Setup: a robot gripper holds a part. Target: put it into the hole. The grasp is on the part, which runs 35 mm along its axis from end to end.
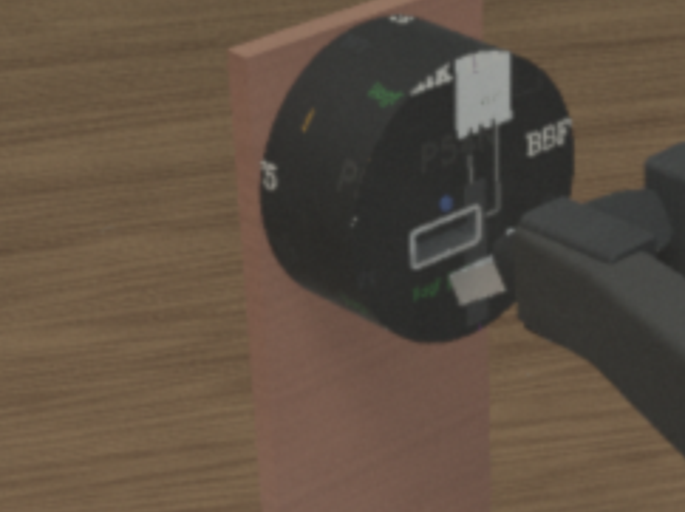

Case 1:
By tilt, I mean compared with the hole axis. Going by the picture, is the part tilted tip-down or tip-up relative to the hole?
tip-down
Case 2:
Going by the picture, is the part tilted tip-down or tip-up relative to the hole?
tip-down
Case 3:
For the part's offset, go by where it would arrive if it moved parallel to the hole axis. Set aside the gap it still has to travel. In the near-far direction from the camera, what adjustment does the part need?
Move it nearer the camera.
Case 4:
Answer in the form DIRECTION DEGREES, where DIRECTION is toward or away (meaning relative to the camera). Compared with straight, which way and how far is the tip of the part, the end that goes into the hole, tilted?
away 20
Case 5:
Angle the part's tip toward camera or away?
toward
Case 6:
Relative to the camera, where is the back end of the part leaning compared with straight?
Toward the camera
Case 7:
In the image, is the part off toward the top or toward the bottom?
Bottom
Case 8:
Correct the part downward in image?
No
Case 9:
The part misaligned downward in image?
Yes
